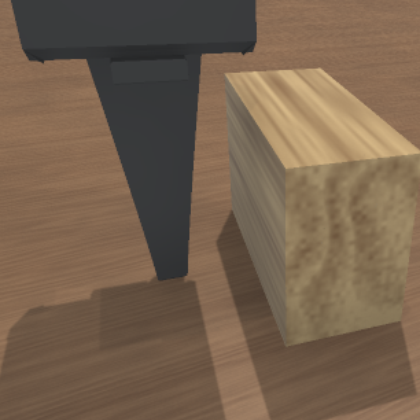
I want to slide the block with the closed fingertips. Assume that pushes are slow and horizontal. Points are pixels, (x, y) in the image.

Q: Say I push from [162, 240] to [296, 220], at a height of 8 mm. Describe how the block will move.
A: It slides, and turns clockwise by about 30° (seen from above).
